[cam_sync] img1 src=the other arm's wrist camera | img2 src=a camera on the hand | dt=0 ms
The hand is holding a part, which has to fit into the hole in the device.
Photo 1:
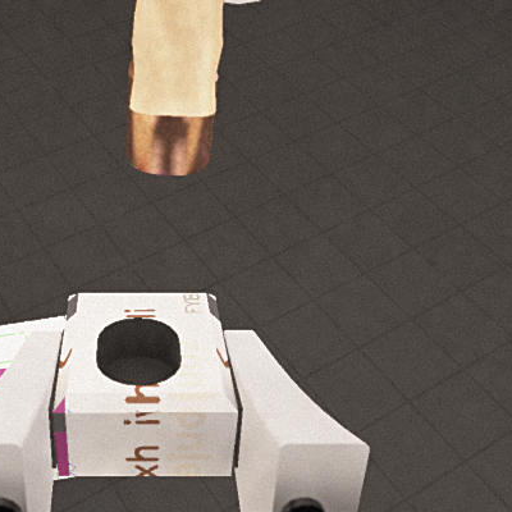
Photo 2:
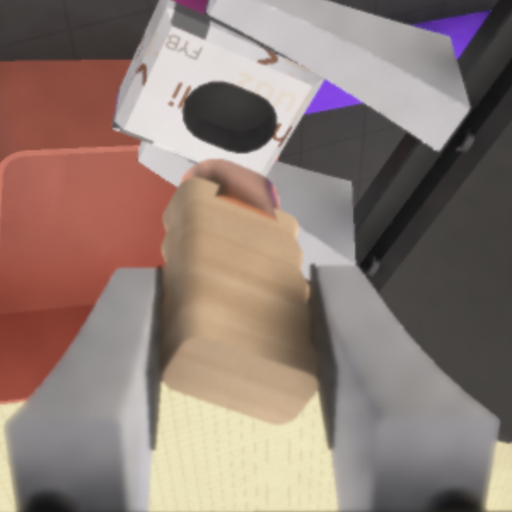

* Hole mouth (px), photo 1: (138, 349)
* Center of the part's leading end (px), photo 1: (166, 154)
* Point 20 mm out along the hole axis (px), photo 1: (139, 242)
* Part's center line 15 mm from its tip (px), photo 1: (174, 44)
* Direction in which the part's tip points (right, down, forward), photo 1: [-0.03, 0.83, 0.56]
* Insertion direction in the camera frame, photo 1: [0.00, 0.83, 0.56]
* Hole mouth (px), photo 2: (229, 118)
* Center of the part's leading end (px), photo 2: (228, 193)
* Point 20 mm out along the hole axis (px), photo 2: (232, 174)
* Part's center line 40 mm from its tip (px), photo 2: (239, 357)
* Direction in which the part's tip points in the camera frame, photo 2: [0.00, -0.60, 0.80]
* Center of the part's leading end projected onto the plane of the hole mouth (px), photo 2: (225, 97)
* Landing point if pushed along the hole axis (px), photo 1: (161, 339)

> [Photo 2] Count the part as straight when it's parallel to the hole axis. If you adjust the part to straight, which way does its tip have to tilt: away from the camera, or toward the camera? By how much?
Toward the camera, 1.8 degrees

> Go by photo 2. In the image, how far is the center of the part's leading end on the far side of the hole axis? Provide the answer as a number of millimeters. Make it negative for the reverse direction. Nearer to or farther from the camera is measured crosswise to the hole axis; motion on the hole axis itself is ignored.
-4.8

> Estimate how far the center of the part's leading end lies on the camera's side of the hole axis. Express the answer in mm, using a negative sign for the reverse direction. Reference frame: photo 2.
4.8

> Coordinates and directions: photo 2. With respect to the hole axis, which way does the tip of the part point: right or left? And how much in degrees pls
Left, 1.0°

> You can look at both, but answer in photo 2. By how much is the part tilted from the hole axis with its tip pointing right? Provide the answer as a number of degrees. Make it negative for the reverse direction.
-1.0

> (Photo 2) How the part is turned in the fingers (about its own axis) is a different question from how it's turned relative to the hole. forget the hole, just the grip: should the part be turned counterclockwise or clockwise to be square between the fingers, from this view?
counterclockwise

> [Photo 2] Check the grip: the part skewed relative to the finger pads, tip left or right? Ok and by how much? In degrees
Left, 0.9°
